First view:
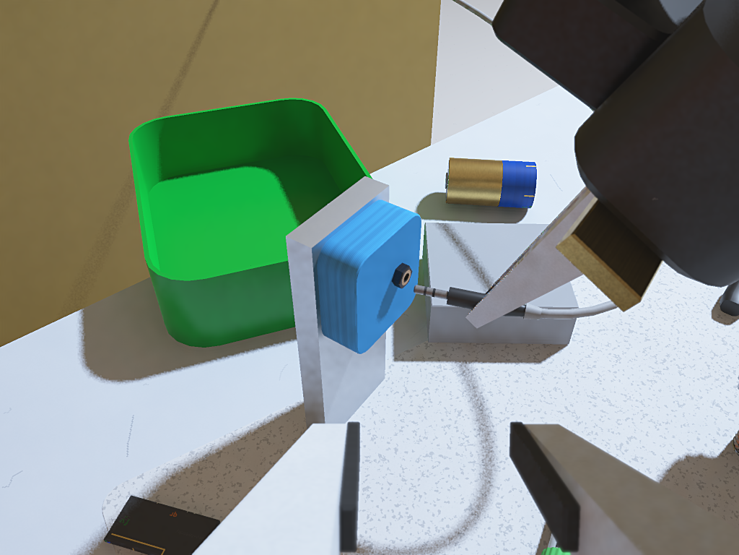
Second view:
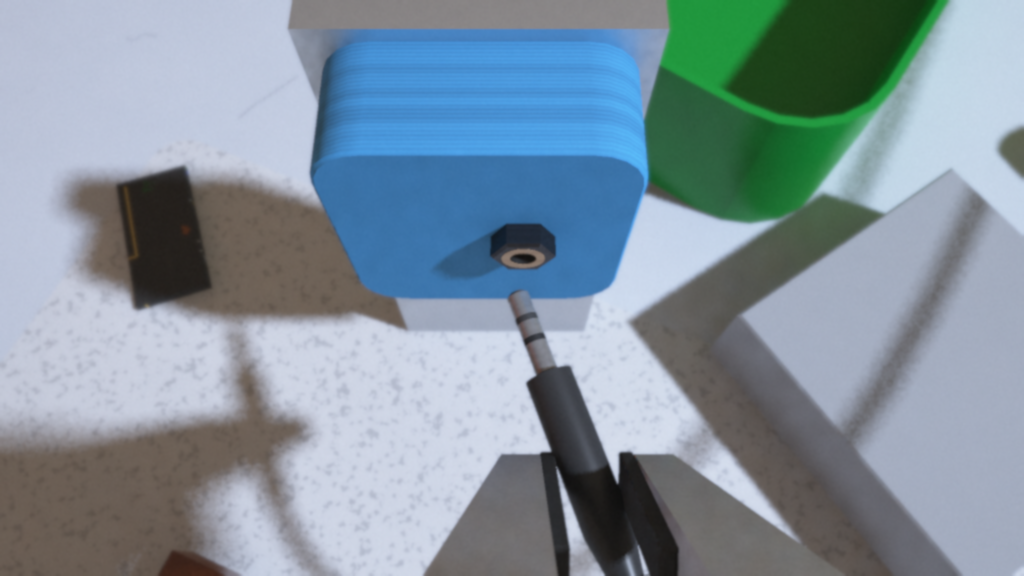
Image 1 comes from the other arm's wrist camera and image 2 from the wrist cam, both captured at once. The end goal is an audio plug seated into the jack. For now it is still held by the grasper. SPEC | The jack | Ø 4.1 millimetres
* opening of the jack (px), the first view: (406, 277)
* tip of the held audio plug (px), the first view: (414, 288)
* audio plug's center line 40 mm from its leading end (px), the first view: (513, 308)
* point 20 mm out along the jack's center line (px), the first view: (449, 296)
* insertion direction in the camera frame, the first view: [-0.82, -0.38, 0.43]
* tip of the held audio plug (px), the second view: (516, 293)
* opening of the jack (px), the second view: (523, 258)
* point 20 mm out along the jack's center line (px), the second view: (523, 384)
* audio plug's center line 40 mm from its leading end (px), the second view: (615, 549)
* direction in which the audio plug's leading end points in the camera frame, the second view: [-0.34, -0.88, 0.34]
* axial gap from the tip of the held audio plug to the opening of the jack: 4.6 mm
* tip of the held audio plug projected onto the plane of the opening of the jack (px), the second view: (516, 266)
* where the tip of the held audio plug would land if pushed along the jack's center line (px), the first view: (404, 284)

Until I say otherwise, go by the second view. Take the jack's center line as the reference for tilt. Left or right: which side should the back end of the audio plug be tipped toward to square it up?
Left

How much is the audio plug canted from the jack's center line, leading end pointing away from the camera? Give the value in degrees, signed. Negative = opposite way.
-2

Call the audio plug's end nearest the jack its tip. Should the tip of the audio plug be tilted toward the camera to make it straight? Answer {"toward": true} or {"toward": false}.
{"toward": false}

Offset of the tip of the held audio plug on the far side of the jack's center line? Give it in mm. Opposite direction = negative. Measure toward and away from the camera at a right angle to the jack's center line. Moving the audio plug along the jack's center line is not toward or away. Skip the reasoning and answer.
2.9

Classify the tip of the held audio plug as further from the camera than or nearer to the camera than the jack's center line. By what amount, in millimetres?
further, 2.9 mm

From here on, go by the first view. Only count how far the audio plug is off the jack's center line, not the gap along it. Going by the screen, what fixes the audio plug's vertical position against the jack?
Bring it higher

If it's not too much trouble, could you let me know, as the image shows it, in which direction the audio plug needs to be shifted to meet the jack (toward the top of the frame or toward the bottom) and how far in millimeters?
Toward the top of the frame, 2.8 mm
